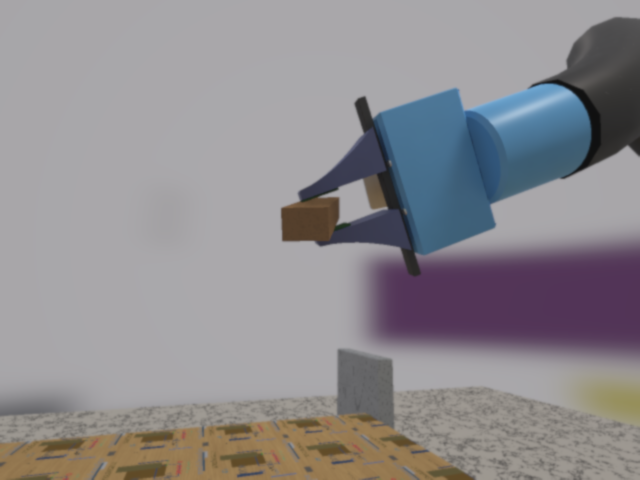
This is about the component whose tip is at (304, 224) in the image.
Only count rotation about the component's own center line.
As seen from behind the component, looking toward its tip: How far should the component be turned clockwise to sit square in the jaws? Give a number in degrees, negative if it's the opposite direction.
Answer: 18.0
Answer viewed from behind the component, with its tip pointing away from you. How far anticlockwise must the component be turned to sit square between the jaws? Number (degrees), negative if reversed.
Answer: -18.0
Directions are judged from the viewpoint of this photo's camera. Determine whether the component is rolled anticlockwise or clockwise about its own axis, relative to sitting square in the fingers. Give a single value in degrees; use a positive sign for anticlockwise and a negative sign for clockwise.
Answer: -18.0
